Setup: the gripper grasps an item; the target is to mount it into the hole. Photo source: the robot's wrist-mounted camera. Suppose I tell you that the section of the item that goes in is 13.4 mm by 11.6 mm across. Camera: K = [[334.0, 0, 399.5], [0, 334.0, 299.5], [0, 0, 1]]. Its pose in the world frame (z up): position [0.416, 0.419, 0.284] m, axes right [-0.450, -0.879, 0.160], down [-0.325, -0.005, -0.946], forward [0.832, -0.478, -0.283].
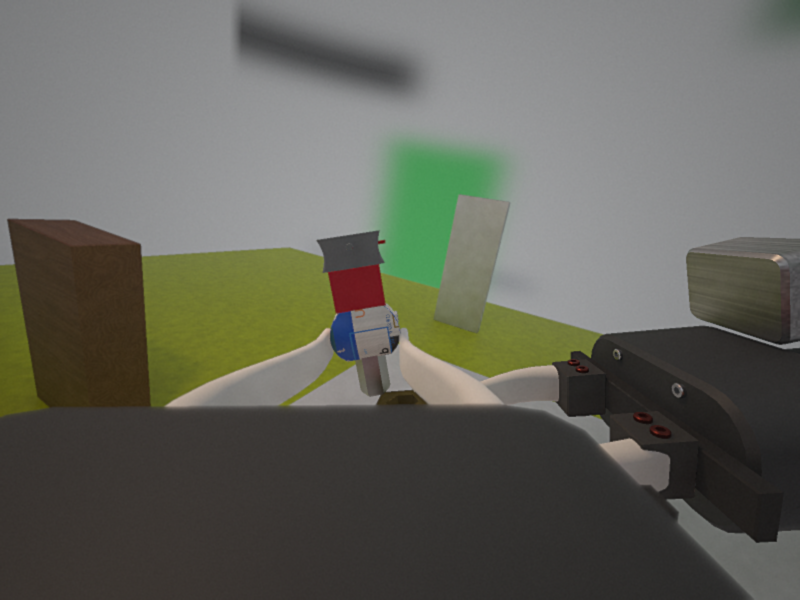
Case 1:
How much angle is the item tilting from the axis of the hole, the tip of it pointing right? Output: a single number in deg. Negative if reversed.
-1
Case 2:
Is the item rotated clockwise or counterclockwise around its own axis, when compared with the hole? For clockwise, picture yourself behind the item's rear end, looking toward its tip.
Counterclockwise
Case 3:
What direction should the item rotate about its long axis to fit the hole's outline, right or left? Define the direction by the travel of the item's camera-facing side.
Left
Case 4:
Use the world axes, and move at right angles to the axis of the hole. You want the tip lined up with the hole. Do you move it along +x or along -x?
-x
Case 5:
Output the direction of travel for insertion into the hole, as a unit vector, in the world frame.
[-0.24, -0.24, -0.94]
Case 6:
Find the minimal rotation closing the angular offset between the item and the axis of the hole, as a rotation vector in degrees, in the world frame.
[-1, 1, 0]
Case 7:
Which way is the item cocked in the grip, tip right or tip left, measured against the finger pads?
Right
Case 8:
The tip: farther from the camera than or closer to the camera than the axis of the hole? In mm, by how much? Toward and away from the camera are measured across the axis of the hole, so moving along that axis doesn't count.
14 mm farther
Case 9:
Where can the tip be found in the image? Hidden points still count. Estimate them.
[376, 390]
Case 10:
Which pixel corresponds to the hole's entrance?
[402, 401]
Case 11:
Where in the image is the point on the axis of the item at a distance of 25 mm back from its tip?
[366, 337]
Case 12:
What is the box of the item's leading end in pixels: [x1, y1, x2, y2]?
[363, 384, 388, 396]
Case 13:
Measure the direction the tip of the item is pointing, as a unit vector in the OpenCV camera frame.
[0.15, 0.97, 0.19]
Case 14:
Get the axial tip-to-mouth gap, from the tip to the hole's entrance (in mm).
1
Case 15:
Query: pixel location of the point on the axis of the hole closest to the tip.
[401, 400]
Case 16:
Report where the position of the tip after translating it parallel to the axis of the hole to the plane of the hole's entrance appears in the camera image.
[376, 391]
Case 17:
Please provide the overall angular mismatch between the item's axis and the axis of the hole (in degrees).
1
